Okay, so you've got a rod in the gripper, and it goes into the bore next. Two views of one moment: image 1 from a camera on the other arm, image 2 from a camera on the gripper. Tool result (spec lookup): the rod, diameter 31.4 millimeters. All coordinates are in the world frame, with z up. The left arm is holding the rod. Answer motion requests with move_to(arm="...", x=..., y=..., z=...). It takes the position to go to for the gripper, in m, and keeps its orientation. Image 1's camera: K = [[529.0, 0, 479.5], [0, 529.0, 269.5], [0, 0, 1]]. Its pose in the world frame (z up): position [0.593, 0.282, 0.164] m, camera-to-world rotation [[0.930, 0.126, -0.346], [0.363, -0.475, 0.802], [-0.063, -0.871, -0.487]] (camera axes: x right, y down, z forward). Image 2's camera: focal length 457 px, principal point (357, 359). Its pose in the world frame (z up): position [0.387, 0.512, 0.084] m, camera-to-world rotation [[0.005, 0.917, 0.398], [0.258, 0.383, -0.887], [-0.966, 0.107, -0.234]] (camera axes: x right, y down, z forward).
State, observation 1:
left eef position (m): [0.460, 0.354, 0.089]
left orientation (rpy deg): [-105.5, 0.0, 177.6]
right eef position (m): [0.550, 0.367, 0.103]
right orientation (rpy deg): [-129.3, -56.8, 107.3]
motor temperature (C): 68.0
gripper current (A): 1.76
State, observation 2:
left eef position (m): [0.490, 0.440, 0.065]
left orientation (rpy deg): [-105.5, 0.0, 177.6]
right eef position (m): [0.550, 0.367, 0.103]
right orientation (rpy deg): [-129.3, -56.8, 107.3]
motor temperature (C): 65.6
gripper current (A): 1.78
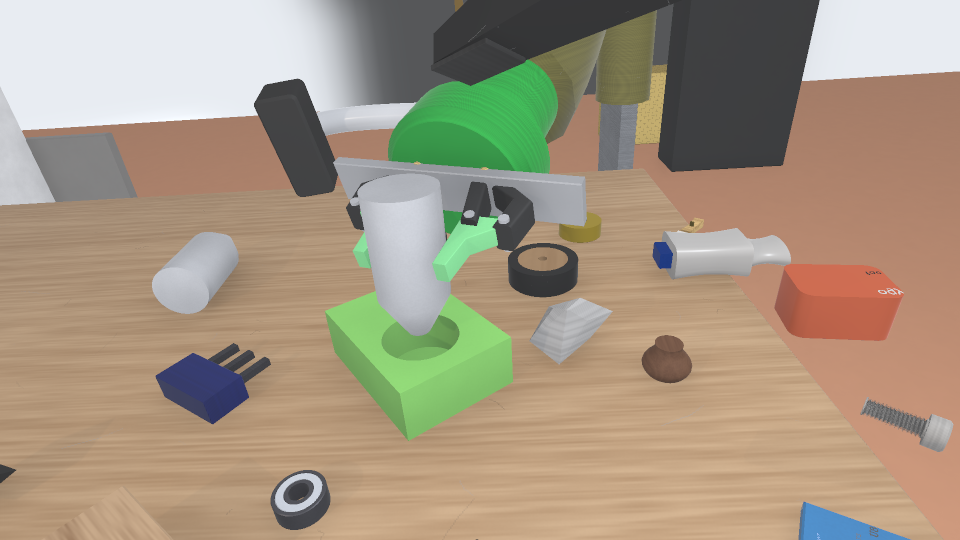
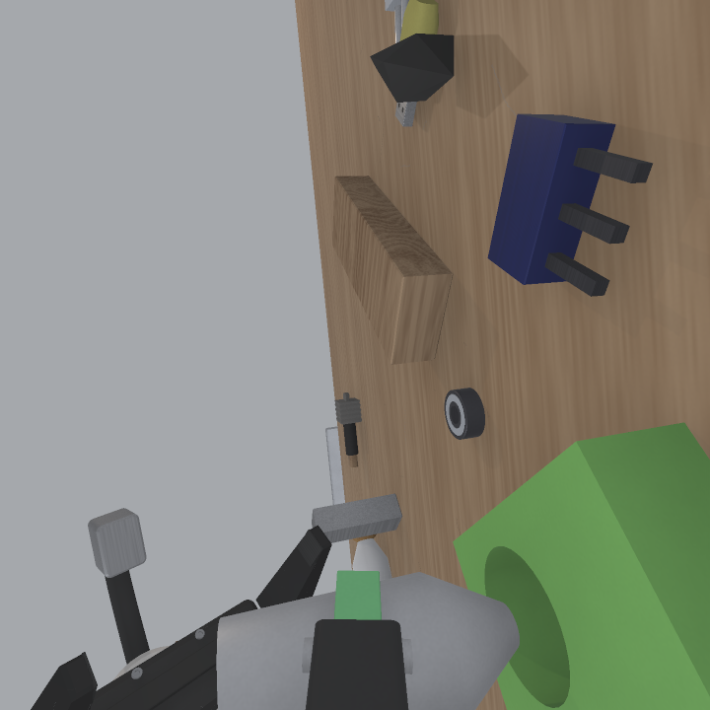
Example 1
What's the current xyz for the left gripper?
[0.490, 0.440, 0.065]
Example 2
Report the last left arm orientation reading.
[-105.5, 0.0, 177.6]
